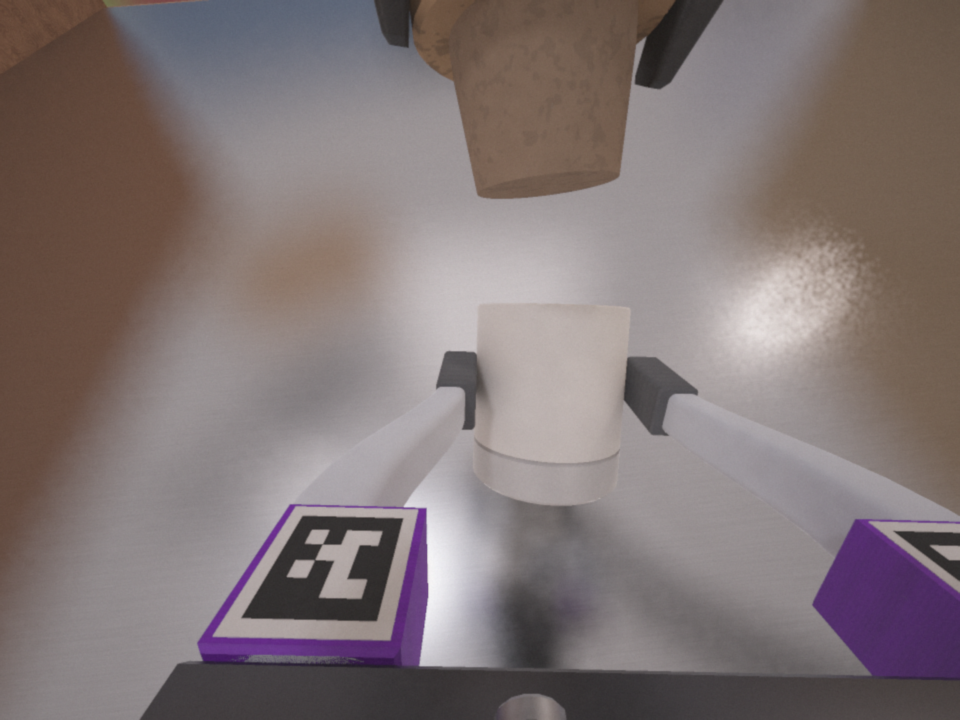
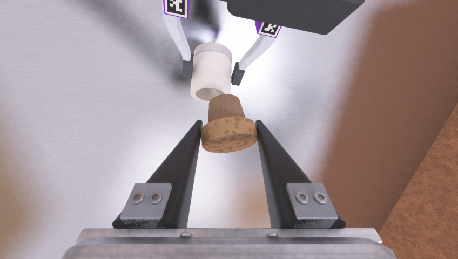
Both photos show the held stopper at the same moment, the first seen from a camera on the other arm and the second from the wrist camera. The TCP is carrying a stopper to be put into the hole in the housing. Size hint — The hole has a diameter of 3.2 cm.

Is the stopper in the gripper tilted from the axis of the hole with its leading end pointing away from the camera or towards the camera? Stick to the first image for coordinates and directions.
Away
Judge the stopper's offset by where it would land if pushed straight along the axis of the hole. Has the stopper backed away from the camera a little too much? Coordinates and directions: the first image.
No
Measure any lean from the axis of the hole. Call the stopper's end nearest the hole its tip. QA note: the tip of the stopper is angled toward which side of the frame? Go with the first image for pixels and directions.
Right
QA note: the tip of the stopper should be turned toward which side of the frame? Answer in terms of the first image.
Left
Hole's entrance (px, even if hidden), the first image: [551, 306]
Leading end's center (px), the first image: [545, 186]
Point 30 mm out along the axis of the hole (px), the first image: [557, 199]
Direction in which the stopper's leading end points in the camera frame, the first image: [0.10, 0.95, 0.28]
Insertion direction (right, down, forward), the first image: [-0.03, 0.99, 0.12]
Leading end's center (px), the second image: [224, 103]
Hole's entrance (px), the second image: [210, 95]
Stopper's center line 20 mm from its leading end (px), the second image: [227, 123]
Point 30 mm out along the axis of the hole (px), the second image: [208, 121]
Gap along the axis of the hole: 22.0 mm
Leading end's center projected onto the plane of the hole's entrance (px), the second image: [225, 80]
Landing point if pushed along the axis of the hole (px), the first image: [540, 300]
